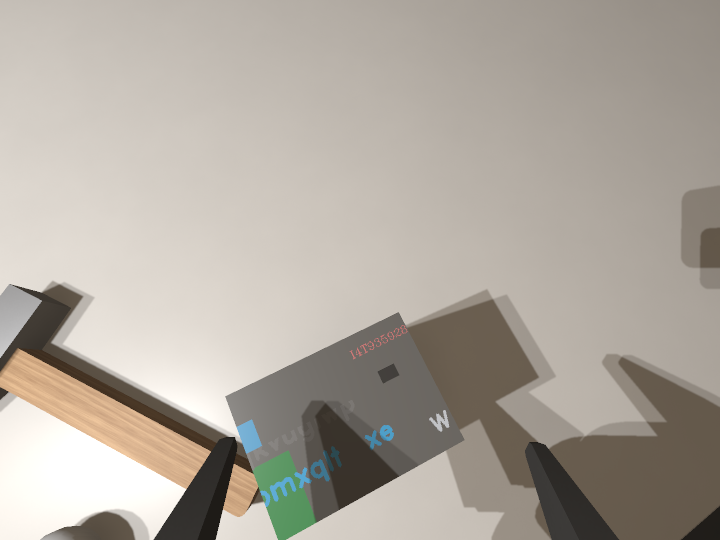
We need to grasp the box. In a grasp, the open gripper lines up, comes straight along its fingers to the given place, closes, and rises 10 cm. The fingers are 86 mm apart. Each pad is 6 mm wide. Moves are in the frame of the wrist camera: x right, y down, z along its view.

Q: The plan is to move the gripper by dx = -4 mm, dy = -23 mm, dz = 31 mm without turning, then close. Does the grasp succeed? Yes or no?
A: No

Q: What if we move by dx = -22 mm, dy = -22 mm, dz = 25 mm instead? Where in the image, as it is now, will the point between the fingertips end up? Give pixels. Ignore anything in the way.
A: (318, 352)

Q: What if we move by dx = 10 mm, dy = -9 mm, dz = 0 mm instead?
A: (418, 414)

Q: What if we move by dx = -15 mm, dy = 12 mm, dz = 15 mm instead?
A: (335, 458)

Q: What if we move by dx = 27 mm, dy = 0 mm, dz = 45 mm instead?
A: (440, 393)

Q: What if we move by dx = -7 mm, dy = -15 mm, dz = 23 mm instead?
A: (360, 373)

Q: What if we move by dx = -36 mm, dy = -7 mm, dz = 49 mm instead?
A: (291, 374)

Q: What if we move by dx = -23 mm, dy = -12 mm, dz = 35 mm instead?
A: (319, 370)
